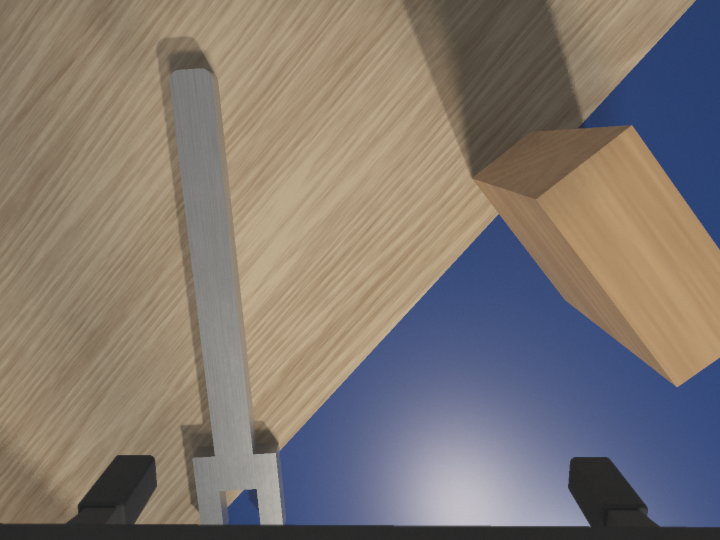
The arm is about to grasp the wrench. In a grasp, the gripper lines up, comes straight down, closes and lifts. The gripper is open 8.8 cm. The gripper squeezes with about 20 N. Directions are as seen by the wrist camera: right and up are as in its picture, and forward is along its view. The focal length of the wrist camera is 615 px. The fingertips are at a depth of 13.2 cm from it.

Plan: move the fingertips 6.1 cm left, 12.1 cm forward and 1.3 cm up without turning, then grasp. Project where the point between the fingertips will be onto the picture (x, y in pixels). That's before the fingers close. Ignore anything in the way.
(212, 342)

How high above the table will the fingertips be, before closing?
0.5 cm

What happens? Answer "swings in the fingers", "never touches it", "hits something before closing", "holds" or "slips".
holds
